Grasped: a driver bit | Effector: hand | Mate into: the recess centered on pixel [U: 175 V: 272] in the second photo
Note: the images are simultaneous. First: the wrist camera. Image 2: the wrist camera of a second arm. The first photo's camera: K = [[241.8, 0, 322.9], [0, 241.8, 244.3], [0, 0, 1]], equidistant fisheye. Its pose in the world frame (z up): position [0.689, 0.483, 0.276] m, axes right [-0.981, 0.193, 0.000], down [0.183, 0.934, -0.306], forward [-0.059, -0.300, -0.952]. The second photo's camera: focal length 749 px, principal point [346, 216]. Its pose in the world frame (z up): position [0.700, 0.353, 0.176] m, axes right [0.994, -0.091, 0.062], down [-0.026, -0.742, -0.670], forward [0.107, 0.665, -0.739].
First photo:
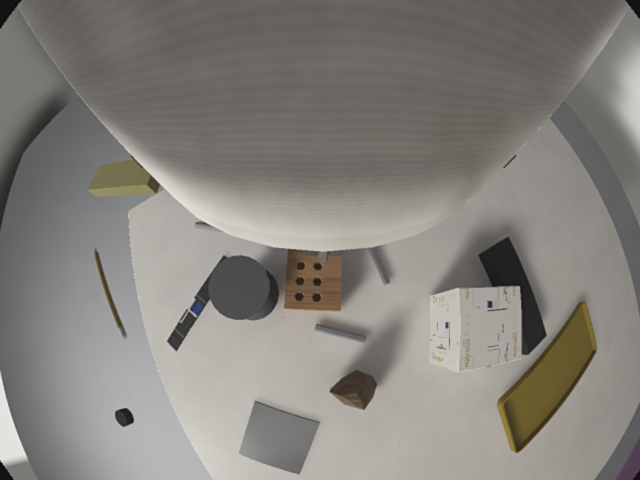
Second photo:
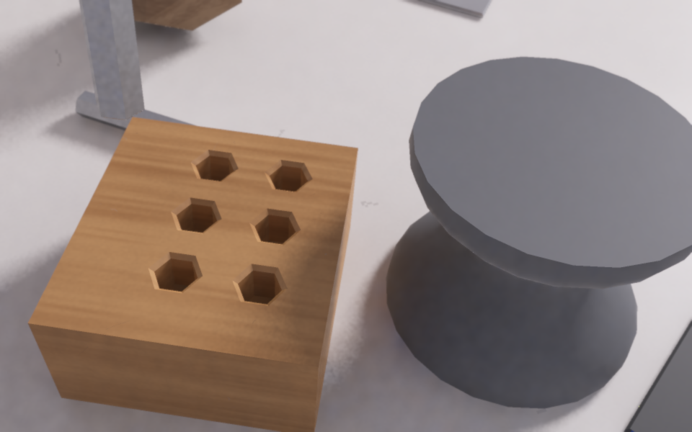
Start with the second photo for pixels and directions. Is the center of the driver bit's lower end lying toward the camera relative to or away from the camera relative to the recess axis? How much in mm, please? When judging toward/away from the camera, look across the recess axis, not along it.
away, 3.8 mm
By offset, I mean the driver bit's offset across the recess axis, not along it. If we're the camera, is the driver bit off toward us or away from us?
away from us
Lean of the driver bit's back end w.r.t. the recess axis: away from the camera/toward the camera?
away
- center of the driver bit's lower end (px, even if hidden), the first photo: [323, 258]
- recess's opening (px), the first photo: [318, 265]
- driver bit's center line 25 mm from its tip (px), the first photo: [323, 252]
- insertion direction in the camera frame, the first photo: [0.00, 0.31, 0.95]
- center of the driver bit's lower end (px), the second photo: [120, 108]
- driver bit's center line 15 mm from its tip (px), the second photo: [106, 12]
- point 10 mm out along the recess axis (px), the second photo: [169, 235]
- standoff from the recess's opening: 34.6 mm
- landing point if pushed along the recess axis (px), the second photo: [152, 259]
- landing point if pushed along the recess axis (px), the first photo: [323, 268]
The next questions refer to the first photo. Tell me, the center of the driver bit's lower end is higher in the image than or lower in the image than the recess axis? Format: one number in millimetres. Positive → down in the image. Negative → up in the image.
2.1
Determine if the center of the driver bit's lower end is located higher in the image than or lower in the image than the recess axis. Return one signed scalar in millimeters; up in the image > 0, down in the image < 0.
-2.1
